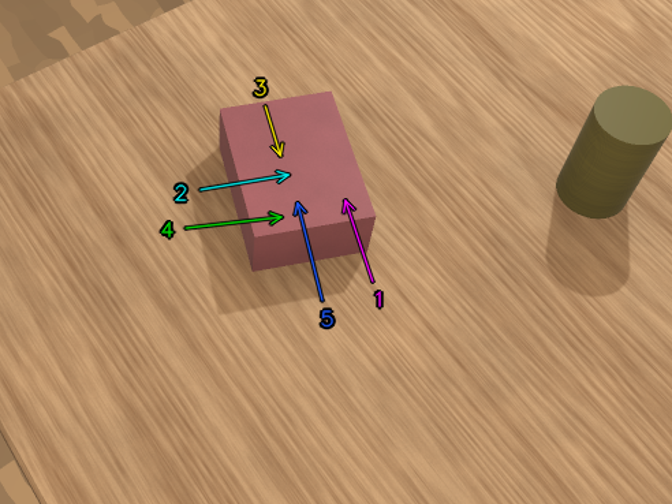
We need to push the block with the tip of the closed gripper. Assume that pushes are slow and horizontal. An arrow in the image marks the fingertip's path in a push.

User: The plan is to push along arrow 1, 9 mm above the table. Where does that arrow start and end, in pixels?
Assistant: From (372, 281) to (345, 200)

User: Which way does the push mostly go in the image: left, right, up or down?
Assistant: up

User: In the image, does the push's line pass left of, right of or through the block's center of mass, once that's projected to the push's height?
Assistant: Right of it

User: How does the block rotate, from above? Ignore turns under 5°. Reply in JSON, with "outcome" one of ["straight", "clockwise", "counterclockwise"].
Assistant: {"outcome": "counterclockwise"}
